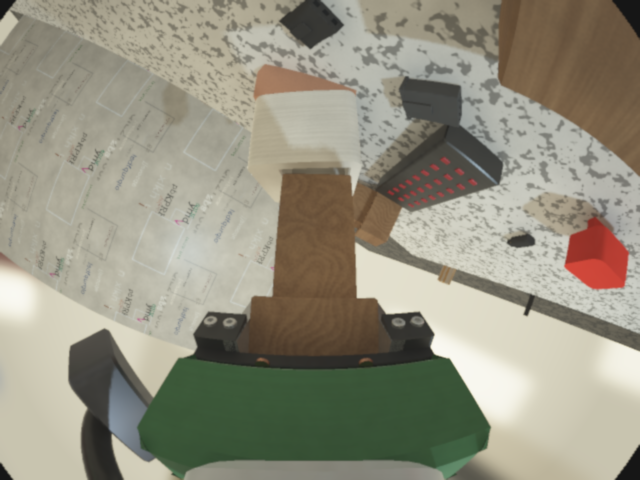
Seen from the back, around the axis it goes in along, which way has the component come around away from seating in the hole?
Clockwise
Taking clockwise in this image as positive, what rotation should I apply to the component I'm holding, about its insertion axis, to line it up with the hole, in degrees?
-4°
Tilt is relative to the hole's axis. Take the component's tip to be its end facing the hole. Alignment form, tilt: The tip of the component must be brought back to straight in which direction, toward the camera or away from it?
The tip must be brought back 15° toward the camera.
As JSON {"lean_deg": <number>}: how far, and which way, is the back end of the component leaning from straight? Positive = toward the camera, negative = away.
{"lean_deg": 15}
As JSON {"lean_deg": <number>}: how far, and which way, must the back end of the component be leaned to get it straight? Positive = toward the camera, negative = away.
{"lean_deg": -15}
